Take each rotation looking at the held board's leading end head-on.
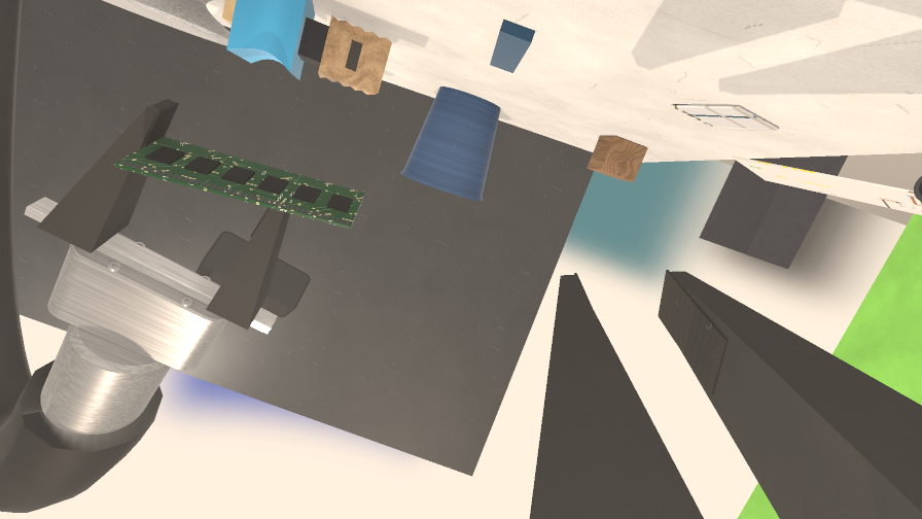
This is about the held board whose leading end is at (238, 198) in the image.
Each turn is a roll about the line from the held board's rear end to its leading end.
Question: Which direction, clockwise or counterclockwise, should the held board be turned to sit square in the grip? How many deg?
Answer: Clockwise, 21 deg
